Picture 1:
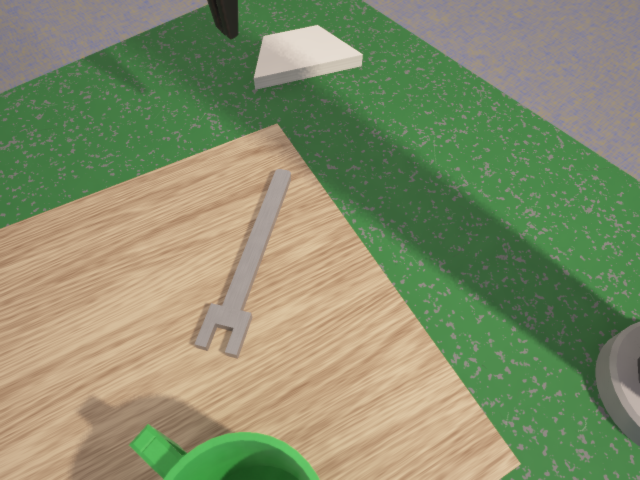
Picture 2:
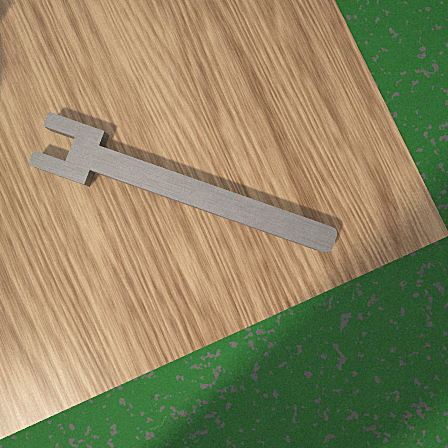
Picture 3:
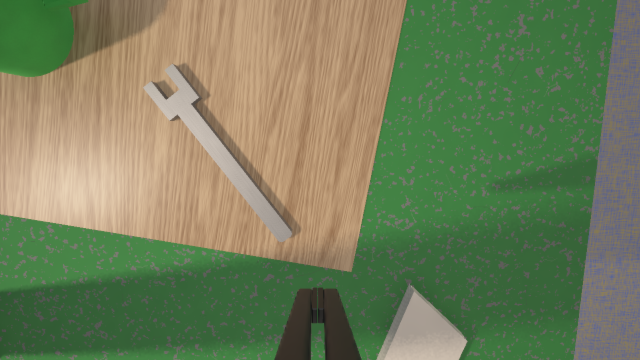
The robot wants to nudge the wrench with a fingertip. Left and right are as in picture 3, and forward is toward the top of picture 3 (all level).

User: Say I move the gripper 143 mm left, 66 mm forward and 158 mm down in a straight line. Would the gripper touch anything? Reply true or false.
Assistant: true
